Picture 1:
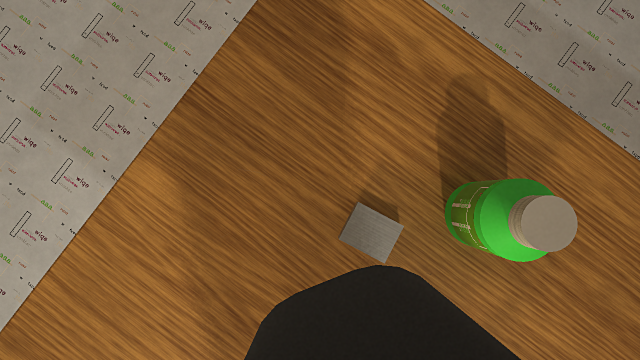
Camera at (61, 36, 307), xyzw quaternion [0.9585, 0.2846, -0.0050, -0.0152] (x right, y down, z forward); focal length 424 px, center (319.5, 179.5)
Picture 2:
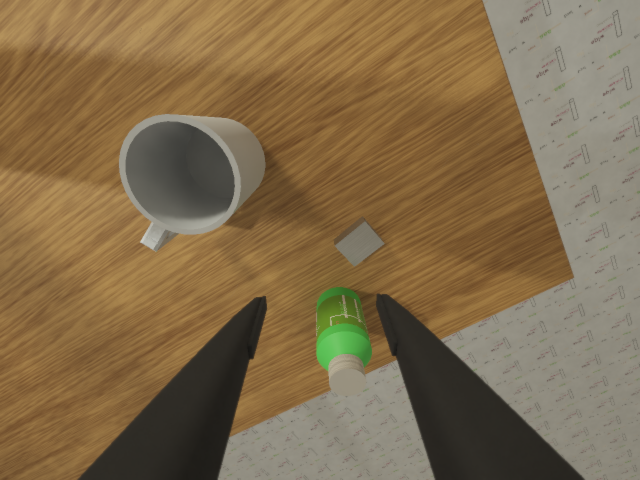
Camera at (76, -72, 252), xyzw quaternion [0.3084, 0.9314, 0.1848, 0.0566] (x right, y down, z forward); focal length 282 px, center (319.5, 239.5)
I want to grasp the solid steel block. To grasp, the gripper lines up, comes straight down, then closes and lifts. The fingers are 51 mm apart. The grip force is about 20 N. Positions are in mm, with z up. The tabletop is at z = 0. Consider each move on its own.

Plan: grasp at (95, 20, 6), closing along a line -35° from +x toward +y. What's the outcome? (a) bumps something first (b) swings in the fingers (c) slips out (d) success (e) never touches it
c

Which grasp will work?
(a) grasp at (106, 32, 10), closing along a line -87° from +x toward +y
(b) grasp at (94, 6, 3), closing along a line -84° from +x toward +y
(a)
